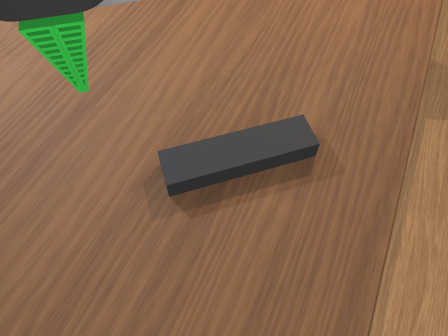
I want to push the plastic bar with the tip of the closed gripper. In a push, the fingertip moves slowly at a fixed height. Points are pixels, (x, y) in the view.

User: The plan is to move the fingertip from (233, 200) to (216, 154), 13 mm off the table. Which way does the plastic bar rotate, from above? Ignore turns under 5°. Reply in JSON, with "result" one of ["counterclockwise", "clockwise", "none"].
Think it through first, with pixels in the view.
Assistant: In the view, it goes mostly up.
The center of mass is at (239, 153).
The push's line passes left of the center of mass.
Pushing up, left of the center of mass, turns it clockwise.
Answer: {"result": "clockwise"}
